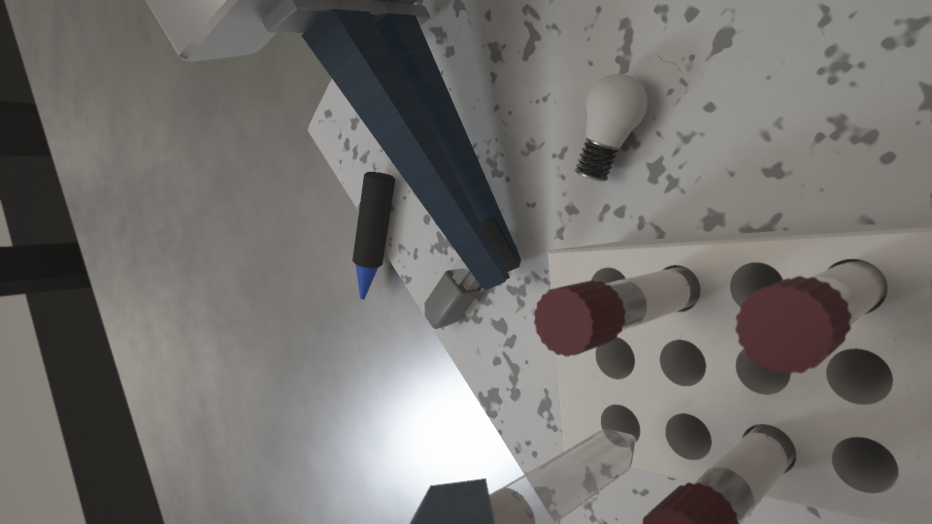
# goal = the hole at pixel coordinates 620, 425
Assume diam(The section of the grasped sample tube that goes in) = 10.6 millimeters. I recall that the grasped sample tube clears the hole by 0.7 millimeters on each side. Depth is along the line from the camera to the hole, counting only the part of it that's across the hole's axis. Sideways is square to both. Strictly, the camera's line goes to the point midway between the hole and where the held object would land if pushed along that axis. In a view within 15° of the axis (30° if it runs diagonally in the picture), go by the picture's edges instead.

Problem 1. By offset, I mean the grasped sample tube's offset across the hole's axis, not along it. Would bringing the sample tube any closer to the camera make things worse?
Yes
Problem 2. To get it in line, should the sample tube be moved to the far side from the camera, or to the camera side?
To the far side from the camera, 12.1 mm.
